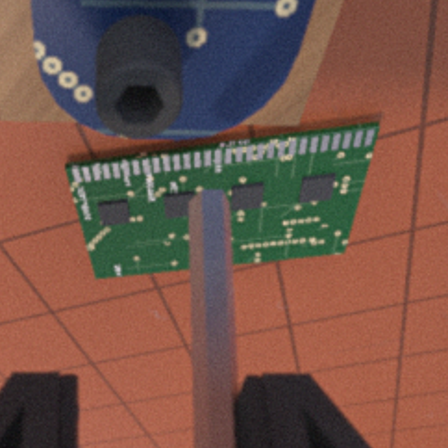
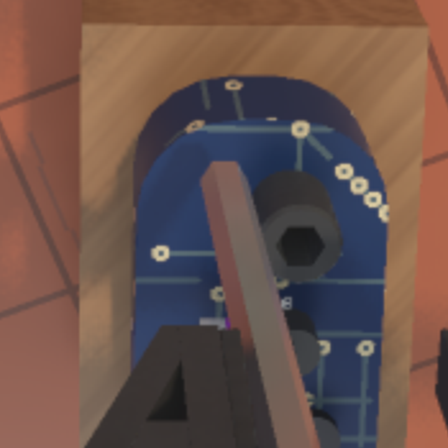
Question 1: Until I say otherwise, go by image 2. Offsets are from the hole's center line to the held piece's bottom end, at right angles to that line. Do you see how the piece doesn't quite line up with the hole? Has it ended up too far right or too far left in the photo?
It's ended up too far left.
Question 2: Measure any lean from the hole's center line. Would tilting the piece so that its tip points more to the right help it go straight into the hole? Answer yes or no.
yes
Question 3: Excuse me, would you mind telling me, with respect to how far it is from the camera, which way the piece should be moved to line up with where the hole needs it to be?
Farther from the camera
